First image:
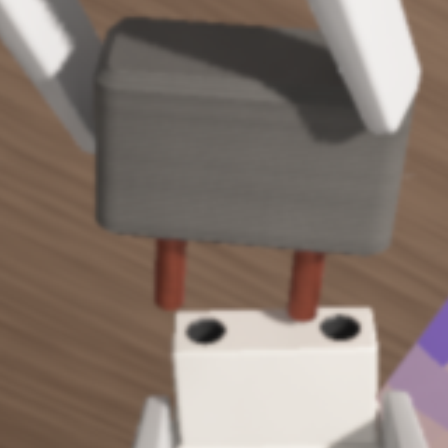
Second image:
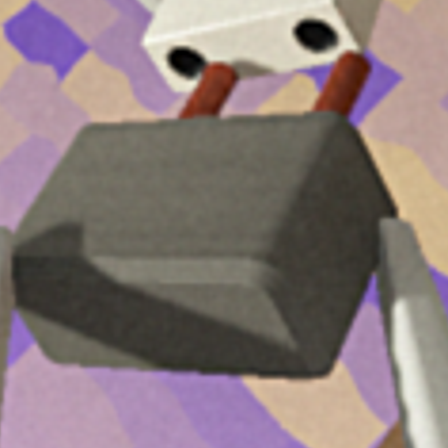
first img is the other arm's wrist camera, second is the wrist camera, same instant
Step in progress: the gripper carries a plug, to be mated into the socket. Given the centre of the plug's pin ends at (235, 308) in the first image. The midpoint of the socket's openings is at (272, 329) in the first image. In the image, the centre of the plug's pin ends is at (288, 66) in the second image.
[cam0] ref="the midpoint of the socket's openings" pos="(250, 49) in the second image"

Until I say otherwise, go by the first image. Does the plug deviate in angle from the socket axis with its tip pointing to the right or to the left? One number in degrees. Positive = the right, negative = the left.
-6

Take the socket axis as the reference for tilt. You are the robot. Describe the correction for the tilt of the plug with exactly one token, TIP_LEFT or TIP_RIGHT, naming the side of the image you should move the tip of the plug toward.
TIP_RIGHT

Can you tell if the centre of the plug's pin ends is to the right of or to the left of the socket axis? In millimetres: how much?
left, 5.2 mm

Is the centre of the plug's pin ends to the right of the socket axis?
no

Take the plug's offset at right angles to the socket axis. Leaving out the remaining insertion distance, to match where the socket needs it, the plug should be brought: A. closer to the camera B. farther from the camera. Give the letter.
A

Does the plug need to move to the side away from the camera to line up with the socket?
No

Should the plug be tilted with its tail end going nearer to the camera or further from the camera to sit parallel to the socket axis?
further

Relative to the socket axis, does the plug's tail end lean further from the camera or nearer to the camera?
nearer

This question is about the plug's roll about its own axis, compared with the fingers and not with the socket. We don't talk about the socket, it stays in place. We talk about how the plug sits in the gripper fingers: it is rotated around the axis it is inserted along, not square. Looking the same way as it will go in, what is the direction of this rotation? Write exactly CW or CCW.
CCW

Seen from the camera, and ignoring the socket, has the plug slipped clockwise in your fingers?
No

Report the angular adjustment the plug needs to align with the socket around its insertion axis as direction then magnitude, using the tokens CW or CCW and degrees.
CCW 3

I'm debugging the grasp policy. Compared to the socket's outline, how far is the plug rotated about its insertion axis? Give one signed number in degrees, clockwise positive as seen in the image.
3°
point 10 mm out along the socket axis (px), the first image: (270, 273)
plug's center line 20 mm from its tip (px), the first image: (244, 195)
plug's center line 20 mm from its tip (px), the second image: (226, 180)
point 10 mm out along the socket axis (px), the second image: (228, 104)
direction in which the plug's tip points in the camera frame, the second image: [0.44, -0.57, 0.69]
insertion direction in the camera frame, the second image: [0.34, -0.58, 0.74]
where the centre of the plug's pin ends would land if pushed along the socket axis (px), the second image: (293, 54)
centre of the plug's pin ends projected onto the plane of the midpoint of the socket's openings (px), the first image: (235, 321)

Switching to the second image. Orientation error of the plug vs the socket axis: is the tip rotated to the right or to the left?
right

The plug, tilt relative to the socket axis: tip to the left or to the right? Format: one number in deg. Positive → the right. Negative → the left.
6

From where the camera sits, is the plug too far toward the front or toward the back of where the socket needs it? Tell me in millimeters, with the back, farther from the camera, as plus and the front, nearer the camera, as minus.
-2.1 mm

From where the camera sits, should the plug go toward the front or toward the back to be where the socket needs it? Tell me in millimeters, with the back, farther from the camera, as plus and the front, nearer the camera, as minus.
+2.1 mm

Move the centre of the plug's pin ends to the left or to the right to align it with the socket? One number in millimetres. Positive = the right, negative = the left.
-5.2

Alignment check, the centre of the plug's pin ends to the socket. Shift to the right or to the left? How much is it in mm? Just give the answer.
left, 5.2 mm
